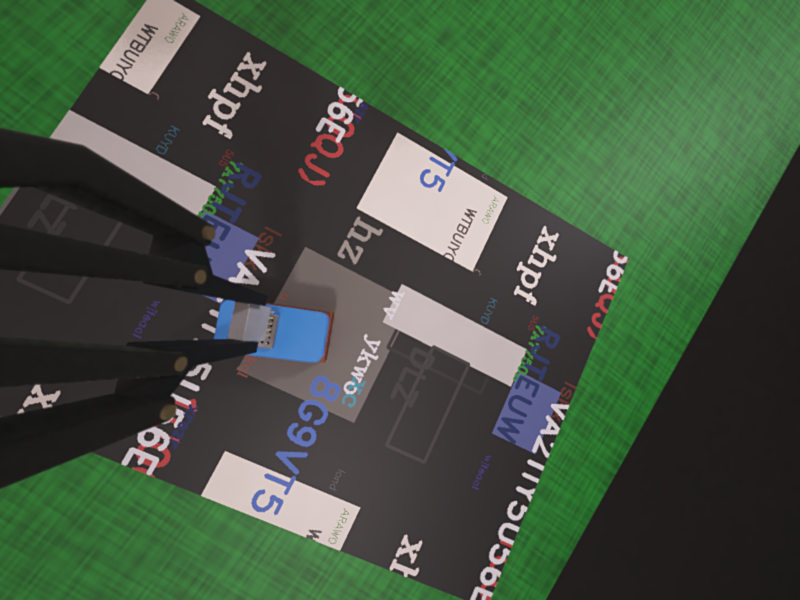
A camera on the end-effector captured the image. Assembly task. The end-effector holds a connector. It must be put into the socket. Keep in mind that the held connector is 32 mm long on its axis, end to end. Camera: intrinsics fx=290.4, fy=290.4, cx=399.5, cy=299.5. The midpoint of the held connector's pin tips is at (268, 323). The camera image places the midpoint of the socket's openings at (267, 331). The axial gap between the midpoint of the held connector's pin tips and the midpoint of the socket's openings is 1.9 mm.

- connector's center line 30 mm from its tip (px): (240, 321)
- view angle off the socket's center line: 16°
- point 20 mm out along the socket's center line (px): (255, 333)
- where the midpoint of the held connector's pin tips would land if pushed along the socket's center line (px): (269, 323)
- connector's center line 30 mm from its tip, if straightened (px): (250, 325)
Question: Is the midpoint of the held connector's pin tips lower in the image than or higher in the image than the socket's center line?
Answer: higher
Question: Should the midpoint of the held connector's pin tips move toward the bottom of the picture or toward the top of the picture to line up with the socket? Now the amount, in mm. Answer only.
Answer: down, 4.5 mm
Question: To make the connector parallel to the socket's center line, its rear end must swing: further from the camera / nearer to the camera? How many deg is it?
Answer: nearer, 8°
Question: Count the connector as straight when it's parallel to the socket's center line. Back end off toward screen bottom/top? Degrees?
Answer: Toward screen top, 5°
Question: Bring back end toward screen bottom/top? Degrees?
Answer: Toward screen bottom, 5°
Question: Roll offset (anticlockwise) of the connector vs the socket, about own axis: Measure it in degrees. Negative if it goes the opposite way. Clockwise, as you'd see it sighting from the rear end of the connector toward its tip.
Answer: 0
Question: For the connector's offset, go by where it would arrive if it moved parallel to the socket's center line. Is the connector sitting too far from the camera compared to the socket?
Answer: No
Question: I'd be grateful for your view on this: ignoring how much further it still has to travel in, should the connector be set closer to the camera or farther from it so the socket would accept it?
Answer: farther
